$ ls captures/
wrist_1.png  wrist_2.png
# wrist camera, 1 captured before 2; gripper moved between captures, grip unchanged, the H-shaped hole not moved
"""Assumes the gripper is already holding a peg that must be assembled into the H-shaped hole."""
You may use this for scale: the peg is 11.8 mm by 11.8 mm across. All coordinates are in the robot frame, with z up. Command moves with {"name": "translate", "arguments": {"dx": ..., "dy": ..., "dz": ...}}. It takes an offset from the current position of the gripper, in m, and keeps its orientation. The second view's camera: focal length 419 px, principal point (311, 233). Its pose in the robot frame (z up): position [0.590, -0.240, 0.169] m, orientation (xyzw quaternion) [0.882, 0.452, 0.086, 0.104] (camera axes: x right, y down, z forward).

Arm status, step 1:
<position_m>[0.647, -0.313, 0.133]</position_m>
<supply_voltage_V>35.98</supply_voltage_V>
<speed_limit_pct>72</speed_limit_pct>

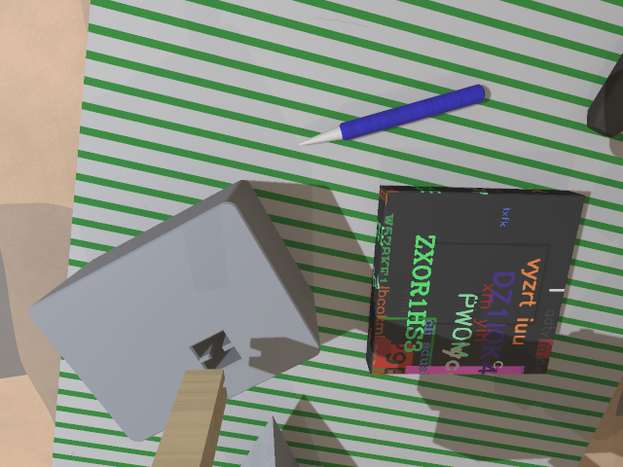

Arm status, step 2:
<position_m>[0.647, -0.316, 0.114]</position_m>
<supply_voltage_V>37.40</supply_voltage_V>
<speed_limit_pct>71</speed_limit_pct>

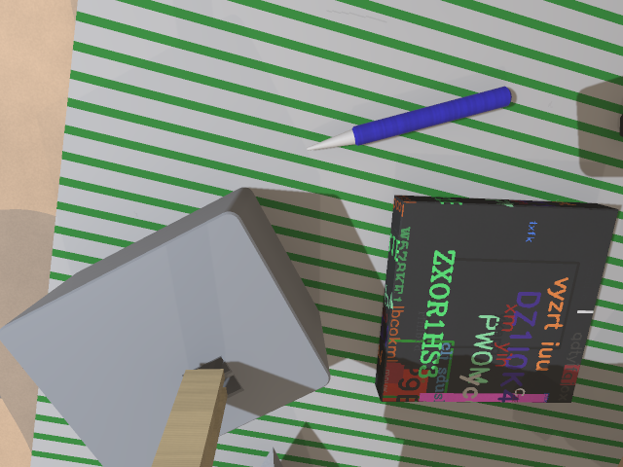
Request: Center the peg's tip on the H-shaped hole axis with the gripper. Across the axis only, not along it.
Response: {"name": "translate", "arguments": {"dx": 0.003, "dy": 0.000, "dz": 0.000}}
